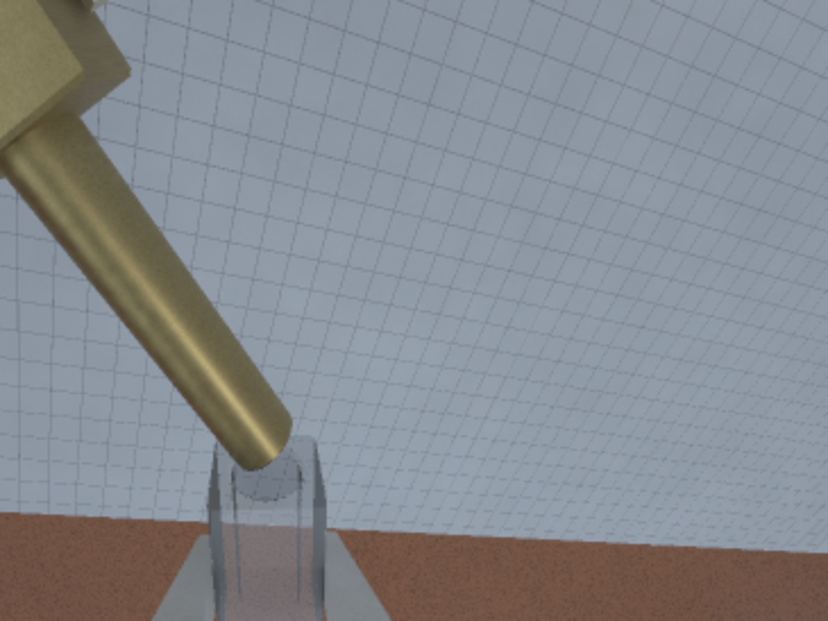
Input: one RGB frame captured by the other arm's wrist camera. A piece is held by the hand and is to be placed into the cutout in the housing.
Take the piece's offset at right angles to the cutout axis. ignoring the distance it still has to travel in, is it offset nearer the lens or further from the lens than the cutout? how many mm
further from the lens, 5 mm
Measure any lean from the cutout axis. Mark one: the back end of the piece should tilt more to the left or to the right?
right
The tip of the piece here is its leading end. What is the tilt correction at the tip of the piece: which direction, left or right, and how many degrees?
Left, 32°
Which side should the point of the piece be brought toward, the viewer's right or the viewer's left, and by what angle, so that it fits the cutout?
The viewer's left, 32°
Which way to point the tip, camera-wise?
Toward the camera.
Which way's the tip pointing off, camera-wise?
Away from the camera.
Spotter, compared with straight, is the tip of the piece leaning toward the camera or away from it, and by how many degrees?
Away from the camera, 3°
